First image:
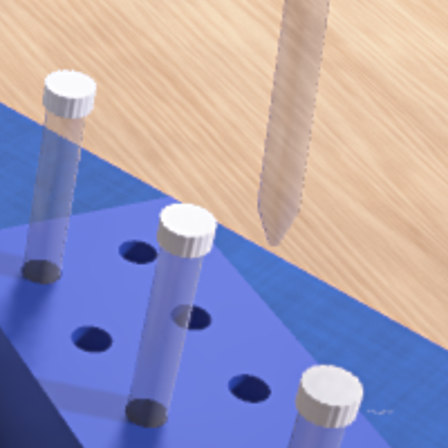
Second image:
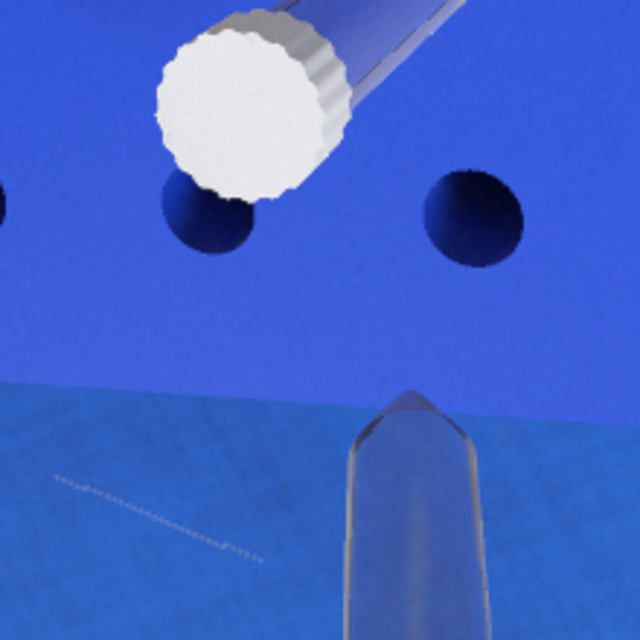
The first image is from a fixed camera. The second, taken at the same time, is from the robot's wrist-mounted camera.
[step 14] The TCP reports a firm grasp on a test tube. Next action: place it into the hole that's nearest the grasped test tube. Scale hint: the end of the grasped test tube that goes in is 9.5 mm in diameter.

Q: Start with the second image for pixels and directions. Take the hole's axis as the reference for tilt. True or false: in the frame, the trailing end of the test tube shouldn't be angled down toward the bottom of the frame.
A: True

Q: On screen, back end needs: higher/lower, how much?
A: Higher, 5°

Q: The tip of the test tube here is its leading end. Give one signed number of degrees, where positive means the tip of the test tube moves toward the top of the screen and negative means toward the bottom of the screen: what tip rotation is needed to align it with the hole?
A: -5

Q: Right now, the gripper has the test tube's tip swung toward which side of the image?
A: Left

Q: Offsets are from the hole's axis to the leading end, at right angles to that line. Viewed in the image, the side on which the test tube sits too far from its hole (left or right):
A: Right

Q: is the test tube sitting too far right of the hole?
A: yes
